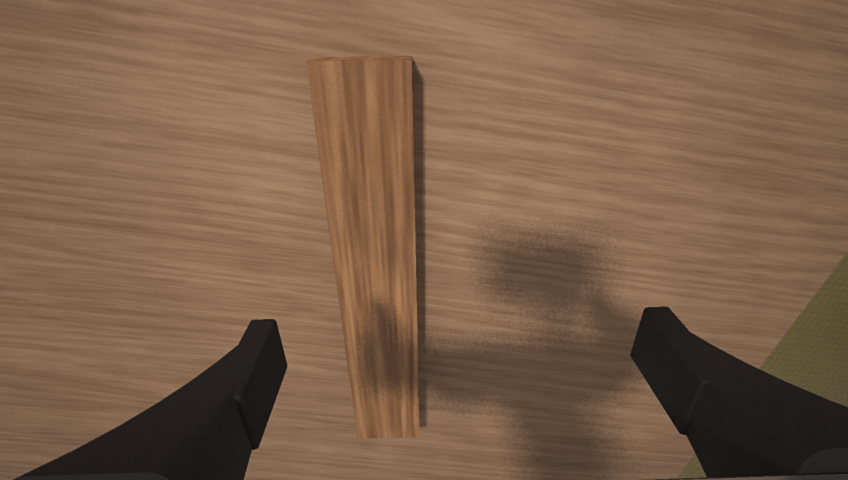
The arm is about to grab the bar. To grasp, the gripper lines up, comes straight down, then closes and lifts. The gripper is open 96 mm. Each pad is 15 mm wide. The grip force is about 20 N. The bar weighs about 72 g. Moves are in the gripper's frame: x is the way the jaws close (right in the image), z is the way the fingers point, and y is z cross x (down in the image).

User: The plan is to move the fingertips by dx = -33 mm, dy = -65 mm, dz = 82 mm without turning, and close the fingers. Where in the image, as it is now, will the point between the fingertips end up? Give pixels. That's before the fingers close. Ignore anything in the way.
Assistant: (353, 52)

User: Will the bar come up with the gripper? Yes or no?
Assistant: Yes

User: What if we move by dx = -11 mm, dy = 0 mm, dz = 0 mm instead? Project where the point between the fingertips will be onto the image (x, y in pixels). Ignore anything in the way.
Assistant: (419, 338)

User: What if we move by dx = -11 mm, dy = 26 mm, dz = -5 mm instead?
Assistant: (420, 419)
